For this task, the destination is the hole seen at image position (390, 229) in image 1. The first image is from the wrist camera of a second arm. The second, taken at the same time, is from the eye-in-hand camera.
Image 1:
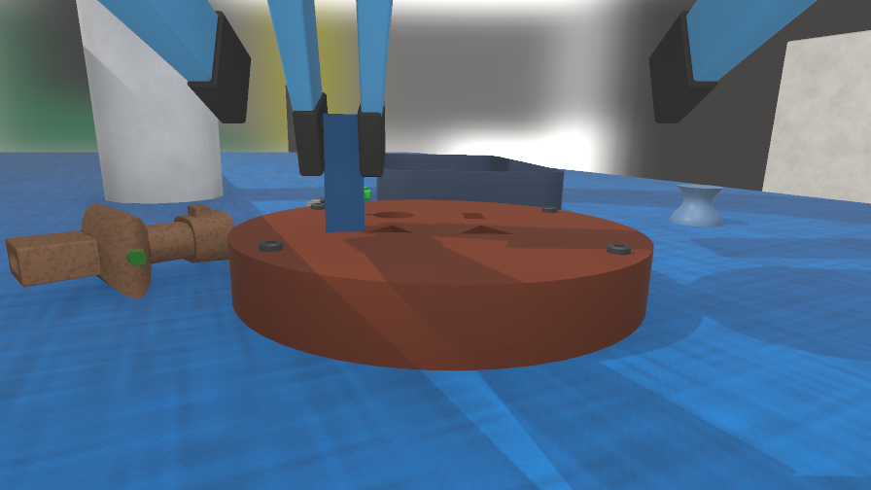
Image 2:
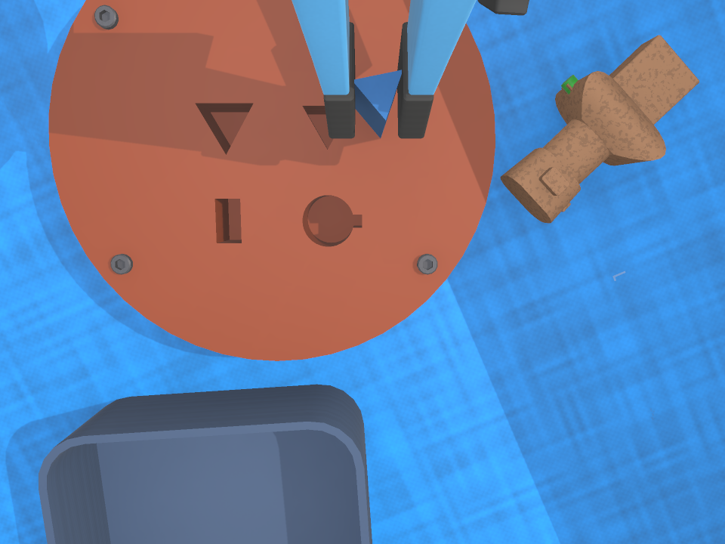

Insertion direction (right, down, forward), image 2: [0.00, -0.13, 0.99]
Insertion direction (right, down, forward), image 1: [-0.02, 0.97, 0.23]
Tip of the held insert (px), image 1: (344, 229)
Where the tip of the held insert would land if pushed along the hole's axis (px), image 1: (344, 230)
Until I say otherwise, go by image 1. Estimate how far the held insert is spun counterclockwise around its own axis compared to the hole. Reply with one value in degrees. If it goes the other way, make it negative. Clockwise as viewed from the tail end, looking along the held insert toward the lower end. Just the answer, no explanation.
+11
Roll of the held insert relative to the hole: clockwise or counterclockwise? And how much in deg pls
Counterclockwise, 11°
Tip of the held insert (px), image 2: (376, 115)
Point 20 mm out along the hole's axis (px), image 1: (390, 166)
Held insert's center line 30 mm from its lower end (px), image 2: (379, 94)
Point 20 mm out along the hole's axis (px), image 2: (322, 108)
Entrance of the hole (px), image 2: (327, 120)
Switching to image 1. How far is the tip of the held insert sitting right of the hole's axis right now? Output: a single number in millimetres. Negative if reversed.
-14.5
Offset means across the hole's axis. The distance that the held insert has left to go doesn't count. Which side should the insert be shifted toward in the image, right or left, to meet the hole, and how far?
Right, 14.5 mm
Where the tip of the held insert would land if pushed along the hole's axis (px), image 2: (376, 115)
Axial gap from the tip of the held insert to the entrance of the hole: 0.1 mm
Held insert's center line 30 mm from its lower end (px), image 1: (342, 132)
